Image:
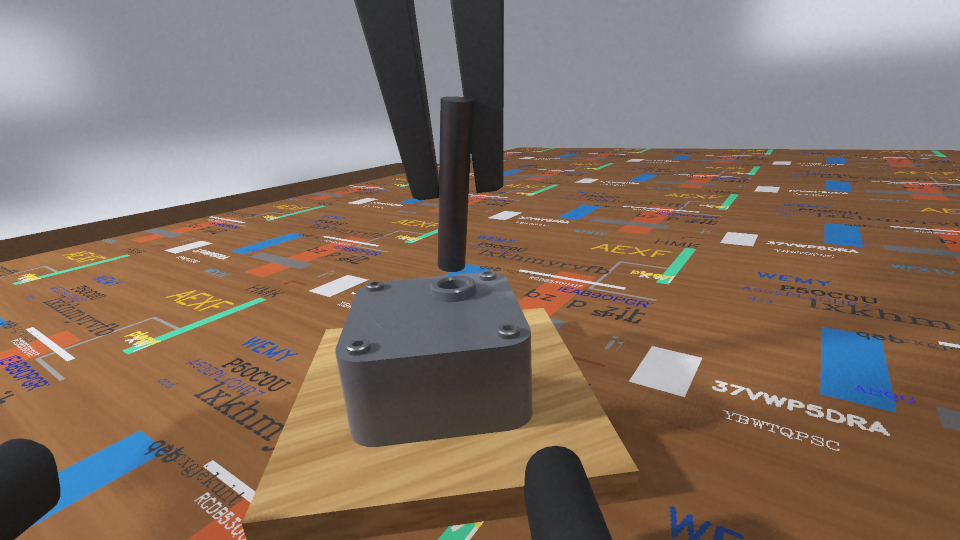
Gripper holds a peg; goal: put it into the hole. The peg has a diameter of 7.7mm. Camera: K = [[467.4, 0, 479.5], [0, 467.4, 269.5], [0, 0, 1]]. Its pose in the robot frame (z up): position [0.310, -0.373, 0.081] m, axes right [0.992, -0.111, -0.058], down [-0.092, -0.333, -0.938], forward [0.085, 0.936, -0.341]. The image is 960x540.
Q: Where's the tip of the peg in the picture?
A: x=451, y=265

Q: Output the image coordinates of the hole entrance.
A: x=452, y=282

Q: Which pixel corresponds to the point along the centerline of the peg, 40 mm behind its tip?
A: x=456, y=117

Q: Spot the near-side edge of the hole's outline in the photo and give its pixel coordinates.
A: x=453, y=288

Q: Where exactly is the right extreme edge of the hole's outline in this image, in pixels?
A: x=466, y=281

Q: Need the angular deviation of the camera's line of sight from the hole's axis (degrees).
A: 69 degrees

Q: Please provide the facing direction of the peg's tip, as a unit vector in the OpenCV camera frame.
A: [-0.06, 0.88, 0.48]

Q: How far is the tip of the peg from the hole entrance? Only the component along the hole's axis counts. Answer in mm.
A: 5.2 mm

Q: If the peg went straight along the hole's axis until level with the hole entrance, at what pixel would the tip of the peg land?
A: x=452, y=282

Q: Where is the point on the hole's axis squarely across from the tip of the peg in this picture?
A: x=451, y=265

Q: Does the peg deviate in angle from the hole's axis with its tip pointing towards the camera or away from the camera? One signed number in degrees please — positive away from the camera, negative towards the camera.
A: +9

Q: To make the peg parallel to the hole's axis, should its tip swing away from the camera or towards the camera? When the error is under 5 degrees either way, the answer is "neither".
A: towards

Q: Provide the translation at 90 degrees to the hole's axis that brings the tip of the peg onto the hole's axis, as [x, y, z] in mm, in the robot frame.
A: [0.0, 0.0, 0.0]

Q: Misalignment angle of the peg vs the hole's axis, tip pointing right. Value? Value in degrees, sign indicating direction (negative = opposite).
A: -6

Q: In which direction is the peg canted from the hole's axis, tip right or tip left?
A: left

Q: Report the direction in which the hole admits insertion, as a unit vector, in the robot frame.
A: [0.00, 0.00, -1.00]

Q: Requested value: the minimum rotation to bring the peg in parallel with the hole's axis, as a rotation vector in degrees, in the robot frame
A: [-9, -6, 0]

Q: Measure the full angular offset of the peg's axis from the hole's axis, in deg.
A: 11 degrees
